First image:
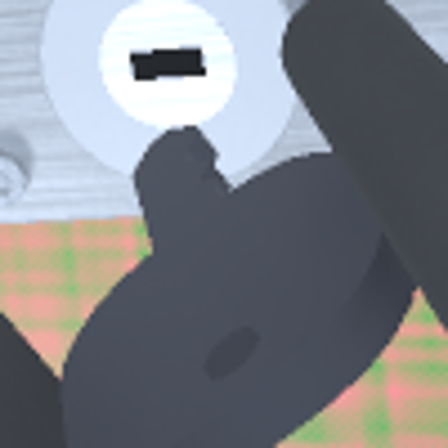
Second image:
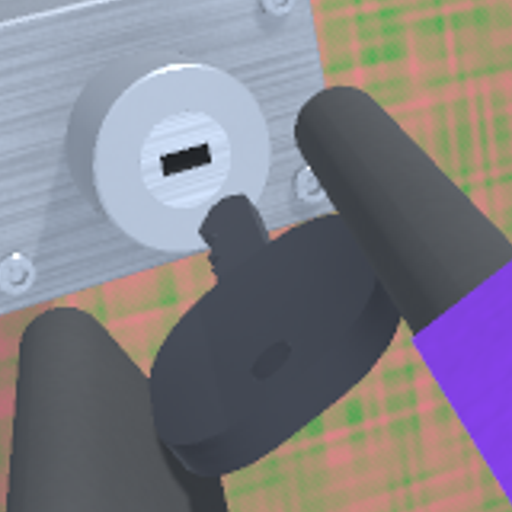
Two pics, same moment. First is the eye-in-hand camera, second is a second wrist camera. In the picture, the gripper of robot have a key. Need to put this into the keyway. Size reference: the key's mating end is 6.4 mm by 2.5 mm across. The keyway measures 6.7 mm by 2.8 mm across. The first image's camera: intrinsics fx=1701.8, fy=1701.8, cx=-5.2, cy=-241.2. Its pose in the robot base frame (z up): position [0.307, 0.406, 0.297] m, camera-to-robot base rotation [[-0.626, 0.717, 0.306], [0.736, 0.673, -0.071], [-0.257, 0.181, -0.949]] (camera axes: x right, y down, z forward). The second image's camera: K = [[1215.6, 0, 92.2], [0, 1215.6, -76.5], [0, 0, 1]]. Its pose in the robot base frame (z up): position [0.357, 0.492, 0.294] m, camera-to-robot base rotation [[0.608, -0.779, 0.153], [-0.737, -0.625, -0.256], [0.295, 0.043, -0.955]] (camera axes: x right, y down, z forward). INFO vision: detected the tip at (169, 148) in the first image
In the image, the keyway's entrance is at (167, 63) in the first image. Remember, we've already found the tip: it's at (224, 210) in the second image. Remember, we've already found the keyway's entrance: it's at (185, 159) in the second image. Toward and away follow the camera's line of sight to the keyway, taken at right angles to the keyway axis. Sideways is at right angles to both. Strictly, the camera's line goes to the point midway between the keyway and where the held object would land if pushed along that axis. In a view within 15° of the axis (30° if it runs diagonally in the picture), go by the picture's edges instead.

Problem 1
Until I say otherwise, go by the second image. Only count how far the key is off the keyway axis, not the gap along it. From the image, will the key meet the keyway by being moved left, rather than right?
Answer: No
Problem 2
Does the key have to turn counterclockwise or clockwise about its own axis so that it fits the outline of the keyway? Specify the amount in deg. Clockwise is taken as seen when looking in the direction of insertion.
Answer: clockwise, 29°
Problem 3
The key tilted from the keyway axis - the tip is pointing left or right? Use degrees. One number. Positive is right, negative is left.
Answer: +16
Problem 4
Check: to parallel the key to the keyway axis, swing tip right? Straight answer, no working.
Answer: no
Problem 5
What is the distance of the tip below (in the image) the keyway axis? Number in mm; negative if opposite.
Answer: +1
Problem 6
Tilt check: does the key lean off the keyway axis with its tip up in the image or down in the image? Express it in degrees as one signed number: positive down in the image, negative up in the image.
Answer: -4
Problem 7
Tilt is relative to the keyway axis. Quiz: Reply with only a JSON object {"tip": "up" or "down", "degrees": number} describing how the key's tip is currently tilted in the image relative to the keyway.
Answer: {"tip": "up", "degrees": 4}
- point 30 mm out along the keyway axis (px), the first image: (102, 206)
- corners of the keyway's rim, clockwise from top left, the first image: (128, 52), (201, 46), (206, 75), (133, 81)
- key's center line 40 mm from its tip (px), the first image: (257, 396)
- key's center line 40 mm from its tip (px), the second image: (290, 391)
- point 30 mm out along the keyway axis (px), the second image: (292, 225)
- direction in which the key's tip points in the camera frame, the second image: [-0.02, -0.12, 0.99]
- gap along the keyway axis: 20 mm
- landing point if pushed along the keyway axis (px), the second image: (160, 167)
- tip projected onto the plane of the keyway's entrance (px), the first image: (205, 59)
